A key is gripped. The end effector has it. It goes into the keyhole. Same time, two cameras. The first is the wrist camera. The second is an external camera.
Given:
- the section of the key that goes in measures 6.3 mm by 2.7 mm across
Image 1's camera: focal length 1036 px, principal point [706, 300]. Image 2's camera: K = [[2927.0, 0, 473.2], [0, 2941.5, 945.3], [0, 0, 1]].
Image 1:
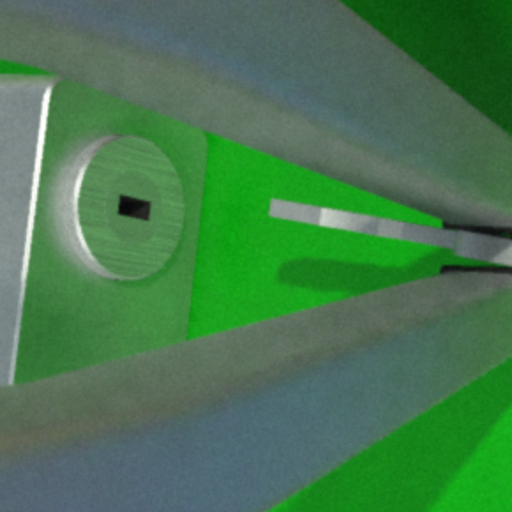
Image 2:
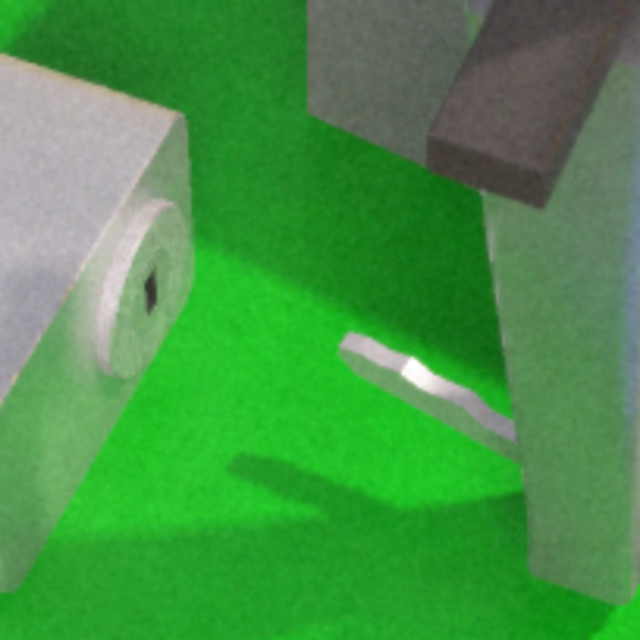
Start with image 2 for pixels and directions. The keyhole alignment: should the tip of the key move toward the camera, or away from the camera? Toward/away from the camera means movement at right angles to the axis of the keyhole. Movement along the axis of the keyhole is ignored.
Away

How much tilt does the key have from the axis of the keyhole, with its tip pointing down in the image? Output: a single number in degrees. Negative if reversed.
-10.0

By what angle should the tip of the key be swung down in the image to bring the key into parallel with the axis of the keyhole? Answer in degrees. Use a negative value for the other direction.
10.0

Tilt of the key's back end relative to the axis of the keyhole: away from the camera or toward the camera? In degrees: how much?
Away, 2.8°

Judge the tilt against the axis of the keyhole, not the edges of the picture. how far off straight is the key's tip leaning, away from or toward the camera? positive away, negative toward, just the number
-2.8°

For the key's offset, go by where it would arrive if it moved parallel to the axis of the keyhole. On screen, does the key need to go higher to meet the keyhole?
No

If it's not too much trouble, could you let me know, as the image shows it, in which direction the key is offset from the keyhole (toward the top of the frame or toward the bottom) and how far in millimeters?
Toward the top of the frame, 2 mm
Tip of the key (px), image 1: [273, 207]
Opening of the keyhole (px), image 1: [134, 208]
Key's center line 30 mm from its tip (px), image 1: [456, 240]
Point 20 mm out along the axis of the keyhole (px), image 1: [240, 212]
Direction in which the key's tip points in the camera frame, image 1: [-0.98, -0.18, 0.09]
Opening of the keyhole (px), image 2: [150, 292]
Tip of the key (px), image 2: [343, 343]
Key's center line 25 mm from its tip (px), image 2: [509, 435]
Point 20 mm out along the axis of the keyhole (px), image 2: [289, 340]
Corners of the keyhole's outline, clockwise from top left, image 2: [154, 265], [157, 301], [146, 319], [144, 283]
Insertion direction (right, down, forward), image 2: [-0.93, -0.34, 0.14]
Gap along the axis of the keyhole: 27 mm
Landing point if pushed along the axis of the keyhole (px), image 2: [152, 277]
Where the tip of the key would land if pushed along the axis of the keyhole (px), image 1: [125, 200]

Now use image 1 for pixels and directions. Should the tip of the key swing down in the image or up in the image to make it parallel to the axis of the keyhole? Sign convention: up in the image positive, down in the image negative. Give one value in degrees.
-7.2

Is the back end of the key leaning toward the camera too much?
No
